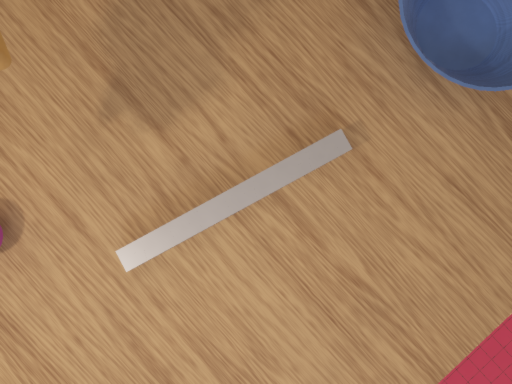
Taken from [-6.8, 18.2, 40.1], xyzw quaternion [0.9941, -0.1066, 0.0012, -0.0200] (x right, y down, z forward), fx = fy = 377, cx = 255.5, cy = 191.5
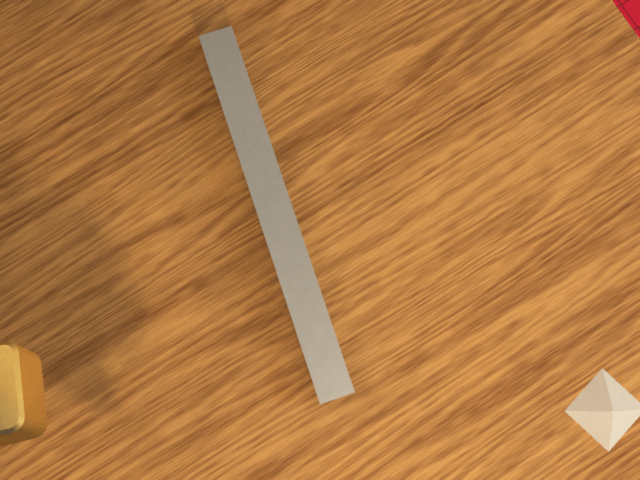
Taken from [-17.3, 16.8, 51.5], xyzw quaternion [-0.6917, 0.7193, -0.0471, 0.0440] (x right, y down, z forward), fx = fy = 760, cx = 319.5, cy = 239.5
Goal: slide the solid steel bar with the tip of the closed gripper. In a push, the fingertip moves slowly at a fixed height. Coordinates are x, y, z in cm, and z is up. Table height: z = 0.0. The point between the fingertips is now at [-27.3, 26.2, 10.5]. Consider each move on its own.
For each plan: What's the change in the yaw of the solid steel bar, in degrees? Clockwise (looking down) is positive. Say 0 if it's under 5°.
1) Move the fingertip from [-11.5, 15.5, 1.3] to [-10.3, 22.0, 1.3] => 22
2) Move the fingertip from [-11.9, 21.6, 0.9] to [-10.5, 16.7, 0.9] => -19
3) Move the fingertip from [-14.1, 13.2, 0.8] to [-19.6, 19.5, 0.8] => 19
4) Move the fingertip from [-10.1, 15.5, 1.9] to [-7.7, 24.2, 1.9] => 12
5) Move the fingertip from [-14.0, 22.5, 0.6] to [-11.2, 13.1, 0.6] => -33
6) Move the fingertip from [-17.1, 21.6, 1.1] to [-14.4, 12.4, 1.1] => -29
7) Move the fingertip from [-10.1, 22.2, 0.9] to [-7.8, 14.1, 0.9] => -27
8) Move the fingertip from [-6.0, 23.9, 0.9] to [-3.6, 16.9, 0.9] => 26
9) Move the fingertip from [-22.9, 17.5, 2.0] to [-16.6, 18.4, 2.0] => 0
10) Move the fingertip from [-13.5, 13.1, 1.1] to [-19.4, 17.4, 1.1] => 12
